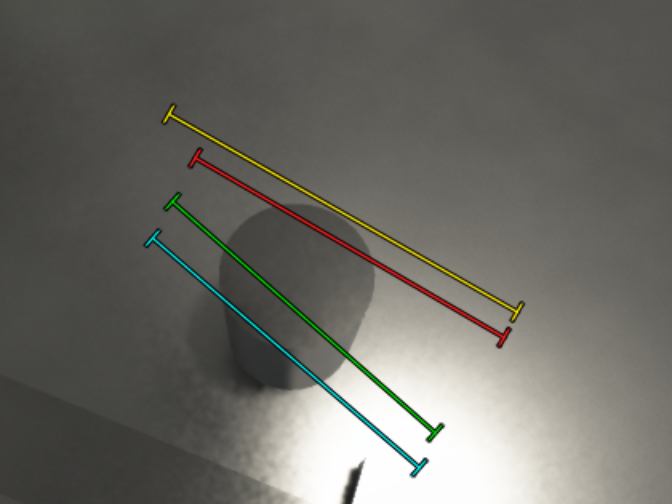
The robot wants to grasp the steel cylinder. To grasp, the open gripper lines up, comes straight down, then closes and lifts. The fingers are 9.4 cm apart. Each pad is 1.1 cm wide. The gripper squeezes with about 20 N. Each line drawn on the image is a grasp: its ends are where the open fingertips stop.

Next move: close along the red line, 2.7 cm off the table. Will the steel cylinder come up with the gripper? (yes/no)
no
